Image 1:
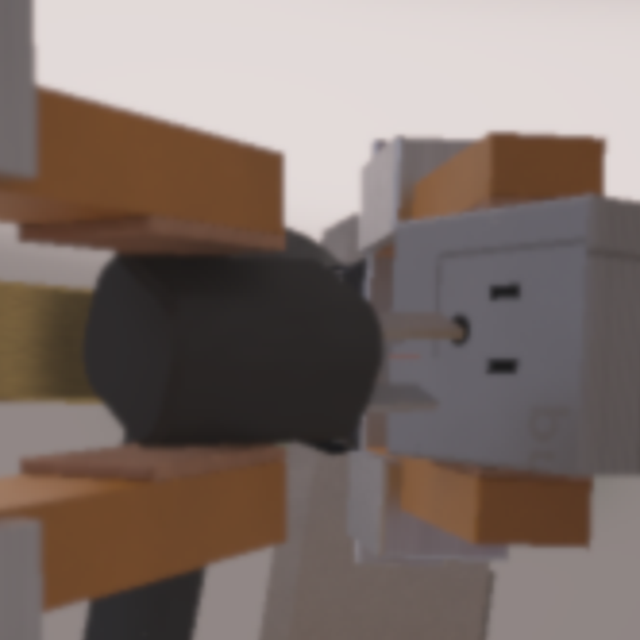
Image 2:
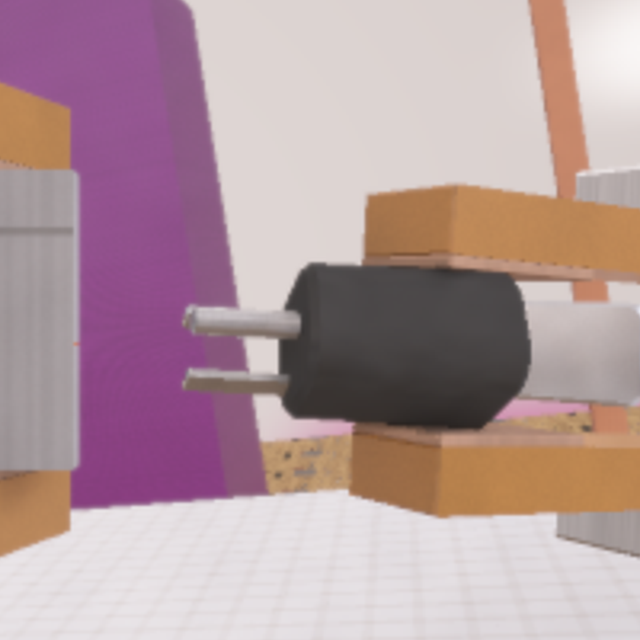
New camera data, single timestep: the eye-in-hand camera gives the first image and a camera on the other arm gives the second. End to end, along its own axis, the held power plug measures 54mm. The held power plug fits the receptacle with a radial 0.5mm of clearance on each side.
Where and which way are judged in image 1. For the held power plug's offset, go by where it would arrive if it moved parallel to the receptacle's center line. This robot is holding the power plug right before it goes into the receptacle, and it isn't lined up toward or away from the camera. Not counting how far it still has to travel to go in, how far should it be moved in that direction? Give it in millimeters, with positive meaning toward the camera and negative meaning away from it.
-7.1 mm

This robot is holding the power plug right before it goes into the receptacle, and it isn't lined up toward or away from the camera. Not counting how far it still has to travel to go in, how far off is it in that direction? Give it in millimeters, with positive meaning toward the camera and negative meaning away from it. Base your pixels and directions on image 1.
+7.1 mm

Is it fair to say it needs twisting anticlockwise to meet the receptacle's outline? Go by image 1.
Yes

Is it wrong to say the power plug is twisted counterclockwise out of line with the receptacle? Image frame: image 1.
Yes

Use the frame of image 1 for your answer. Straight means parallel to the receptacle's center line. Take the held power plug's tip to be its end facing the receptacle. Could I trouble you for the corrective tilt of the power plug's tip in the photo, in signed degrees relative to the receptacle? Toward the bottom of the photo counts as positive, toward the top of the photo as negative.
+3°
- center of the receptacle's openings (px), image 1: (482, 329)
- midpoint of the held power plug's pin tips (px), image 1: (421, 347)
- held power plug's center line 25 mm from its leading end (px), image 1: (294, 348)
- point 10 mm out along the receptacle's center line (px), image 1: (438, 326)
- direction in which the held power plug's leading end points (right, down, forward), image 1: [0.86, -0.02, 0.50]
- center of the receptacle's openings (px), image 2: (78, 312)
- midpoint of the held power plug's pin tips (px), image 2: (187, 335)
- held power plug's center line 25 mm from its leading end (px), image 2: (329, 343)
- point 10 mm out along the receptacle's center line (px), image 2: (136, 312)
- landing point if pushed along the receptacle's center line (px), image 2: (78, 335)
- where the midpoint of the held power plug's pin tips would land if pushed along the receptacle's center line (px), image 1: (510, 352)

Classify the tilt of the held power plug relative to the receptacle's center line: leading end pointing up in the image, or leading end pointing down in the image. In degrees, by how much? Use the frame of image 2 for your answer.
3° up

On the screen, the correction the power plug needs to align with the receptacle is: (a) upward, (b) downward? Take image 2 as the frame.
(a) upward
